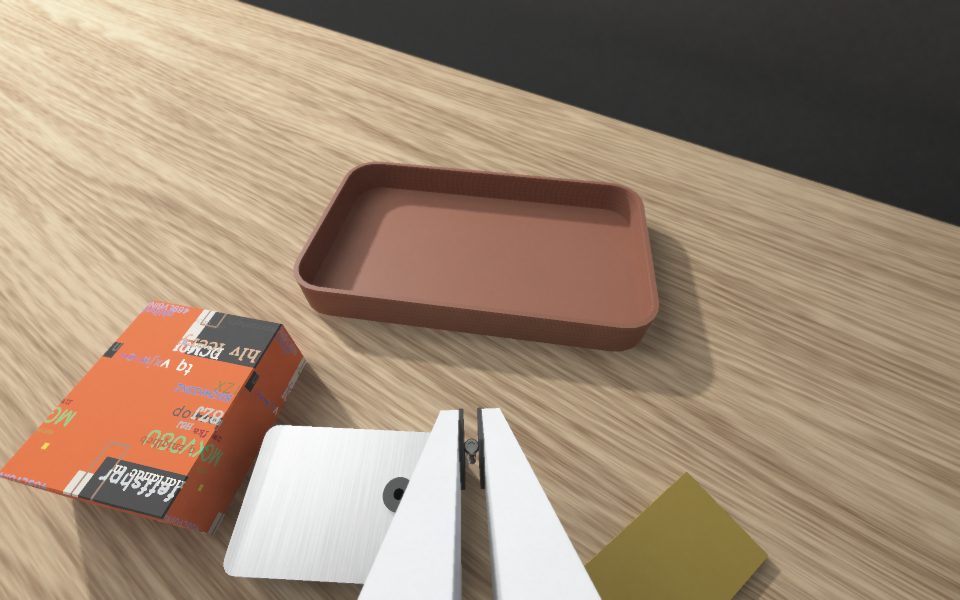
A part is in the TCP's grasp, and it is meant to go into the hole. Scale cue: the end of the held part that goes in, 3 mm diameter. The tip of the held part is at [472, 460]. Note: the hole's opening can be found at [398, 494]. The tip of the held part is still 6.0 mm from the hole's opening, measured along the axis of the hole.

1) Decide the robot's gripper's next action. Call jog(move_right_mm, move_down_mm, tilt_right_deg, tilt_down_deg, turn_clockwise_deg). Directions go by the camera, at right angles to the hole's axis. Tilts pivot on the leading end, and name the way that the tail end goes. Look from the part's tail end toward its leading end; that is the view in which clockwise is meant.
jog(-26.1, 10.3, 0, 0, 0)
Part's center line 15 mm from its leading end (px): [471, 449]
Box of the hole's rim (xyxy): [393, 488, 404, 500]
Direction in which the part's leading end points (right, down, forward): [0.00, 0.54, 0.84]
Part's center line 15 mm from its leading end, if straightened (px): [471, 449]
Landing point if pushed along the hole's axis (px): [472, 464]
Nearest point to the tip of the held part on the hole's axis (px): [396, 491]
